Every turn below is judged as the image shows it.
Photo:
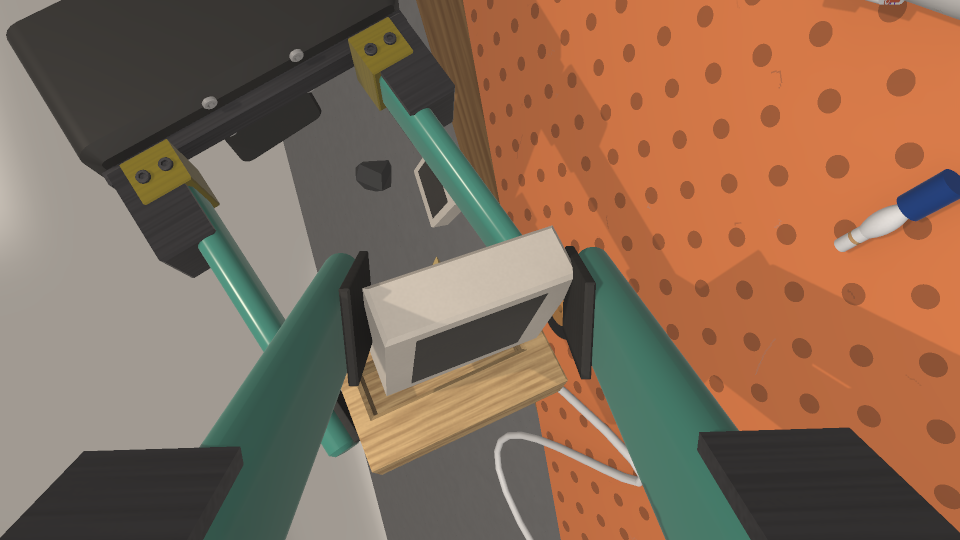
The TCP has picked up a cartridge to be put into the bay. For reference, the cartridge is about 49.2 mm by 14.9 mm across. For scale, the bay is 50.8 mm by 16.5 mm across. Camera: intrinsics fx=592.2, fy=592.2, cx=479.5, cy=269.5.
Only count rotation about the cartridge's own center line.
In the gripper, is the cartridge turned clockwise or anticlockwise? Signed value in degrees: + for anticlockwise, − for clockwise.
22
